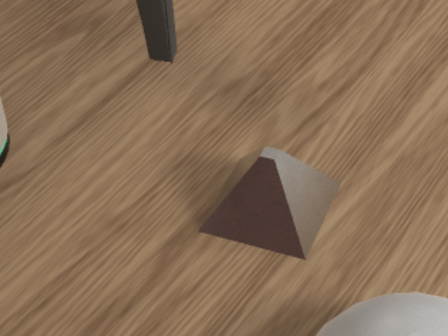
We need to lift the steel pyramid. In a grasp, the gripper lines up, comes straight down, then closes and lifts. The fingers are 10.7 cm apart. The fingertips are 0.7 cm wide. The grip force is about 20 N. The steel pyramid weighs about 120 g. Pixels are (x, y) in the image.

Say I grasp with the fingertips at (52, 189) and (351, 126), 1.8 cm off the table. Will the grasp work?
No
